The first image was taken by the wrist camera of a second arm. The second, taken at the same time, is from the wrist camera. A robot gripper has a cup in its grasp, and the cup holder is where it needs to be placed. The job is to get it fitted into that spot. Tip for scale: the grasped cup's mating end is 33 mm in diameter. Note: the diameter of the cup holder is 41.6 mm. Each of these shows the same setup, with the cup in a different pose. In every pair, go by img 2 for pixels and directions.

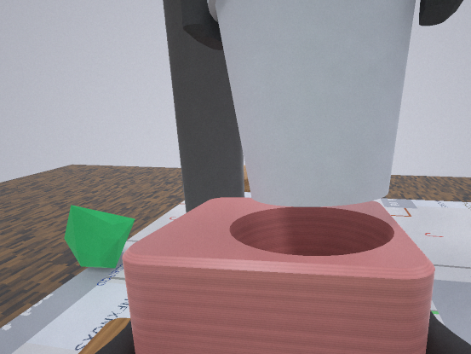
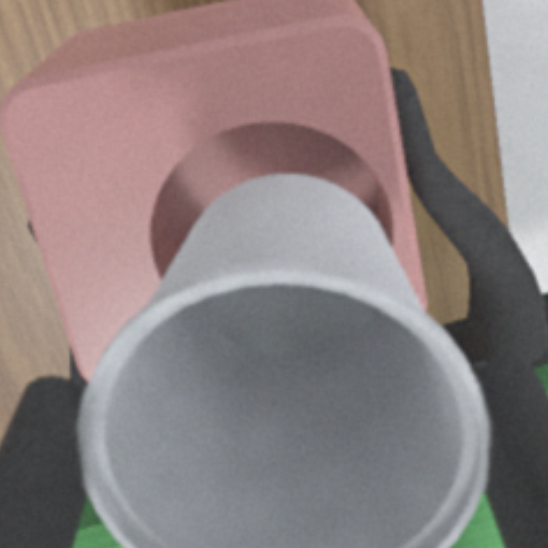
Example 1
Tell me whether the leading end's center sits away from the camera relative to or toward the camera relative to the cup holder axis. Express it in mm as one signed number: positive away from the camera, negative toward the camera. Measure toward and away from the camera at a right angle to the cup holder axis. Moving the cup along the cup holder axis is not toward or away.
1.4
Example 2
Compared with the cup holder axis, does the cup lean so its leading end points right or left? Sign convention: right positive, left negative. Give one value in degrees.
2.6
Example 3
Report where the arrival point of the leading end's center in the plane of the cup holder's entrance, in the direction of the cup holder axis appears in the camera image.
[285, 245]

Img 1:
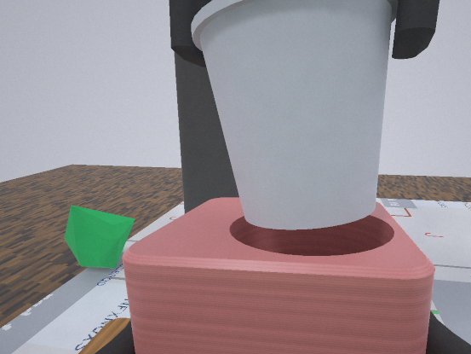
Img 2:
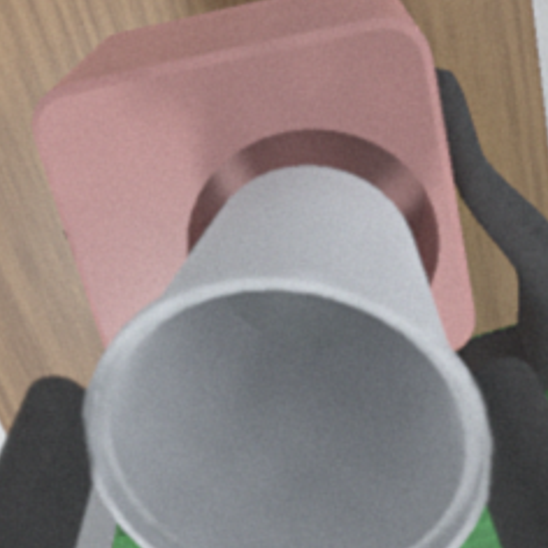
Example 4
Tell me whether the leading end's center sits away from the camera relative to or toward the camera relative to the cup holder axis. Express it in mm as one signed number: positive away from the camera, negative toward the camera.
0.1
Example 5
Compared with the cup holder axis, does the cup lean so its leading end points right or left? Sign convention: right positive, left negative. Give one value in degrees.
5.1
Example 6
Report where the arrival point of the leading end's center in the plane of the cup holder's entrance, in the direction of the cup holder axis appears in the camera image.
[310, 249]

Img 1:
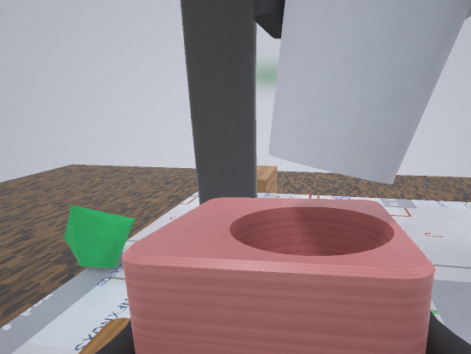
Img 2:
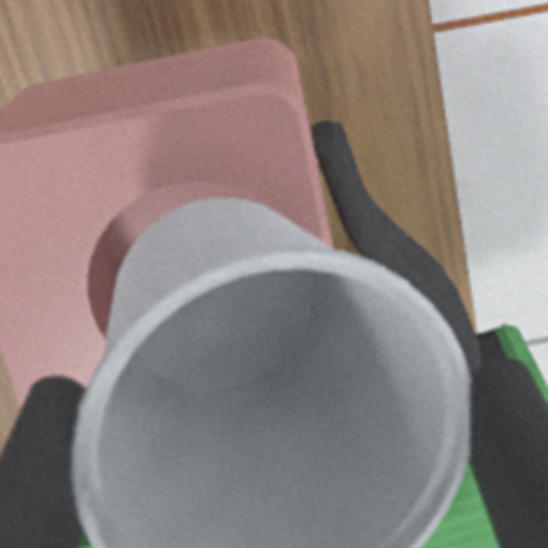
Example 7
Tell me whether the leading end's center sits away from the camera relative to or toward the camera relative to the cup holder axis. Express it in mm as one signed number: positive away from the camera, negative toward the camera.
-6.8
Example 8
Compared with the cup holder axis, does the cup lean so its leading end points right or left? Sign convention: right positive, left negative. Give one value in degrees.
-11.6
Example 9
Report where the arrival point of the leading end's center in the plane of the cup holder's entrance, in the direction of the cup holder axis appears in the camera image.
[222, 257]

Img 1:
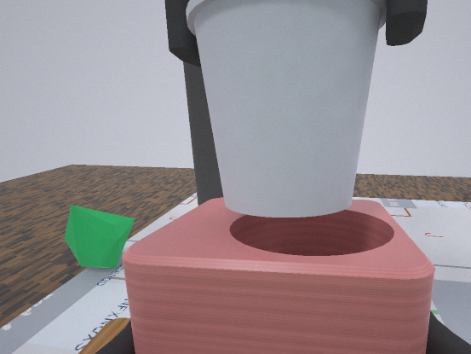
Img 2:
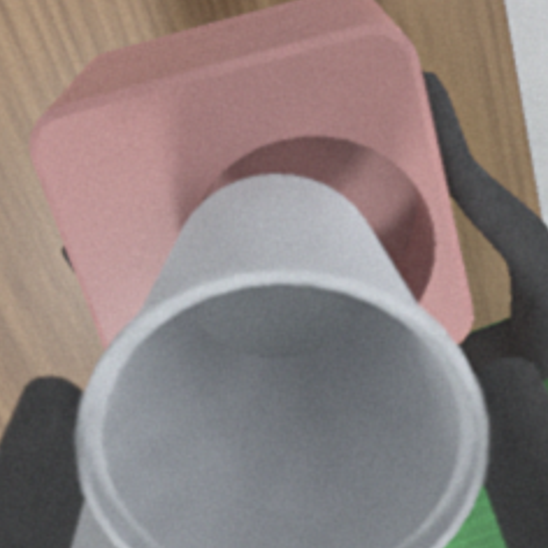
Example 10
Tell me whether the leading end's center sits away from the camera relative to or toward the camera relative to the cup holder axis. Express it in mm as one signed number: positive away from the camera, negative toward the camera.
-0.6
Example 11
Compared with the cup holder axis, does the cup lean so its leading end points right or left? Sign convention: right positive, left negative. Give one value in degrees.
0.2
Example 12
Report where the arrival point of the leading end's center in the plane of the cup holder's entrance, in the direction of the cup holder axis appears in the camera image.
[275, 254]
